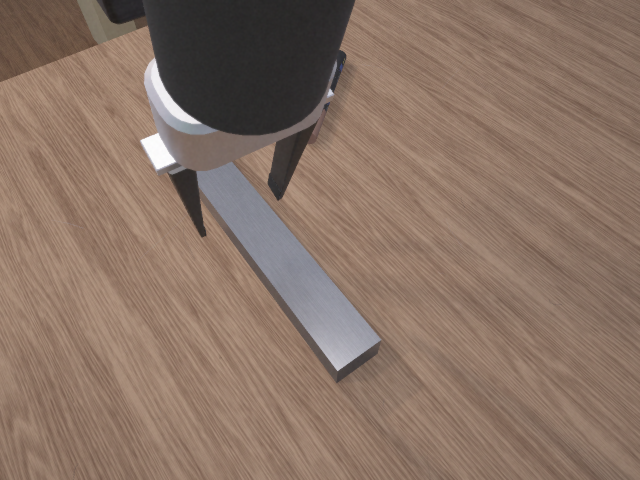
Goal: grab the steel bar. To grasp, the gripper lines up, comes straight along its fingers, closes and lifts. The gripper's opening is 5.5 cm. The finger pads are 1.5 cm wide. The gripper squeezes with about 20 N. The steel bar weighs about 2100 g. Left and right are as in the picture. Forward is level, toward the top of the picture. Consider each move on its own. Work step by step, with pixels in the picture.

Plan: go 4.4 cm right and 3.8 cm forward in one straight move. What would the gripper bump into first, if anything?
Path of the gripper's tip: [237, 209] to [303, 168]
Height above the table: 8.4 cm to 8.4 cm
Nothing is in the way.
Answer: Nothing

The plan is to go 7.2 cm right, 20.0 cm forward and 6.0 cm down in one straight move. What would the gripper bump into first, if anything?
Path of the gripper's tip: [237, 209] to [335, 92]
Height above the table: 8.4 cm to 2.4 cm
Nothing is in the way.
Answer: Nothing
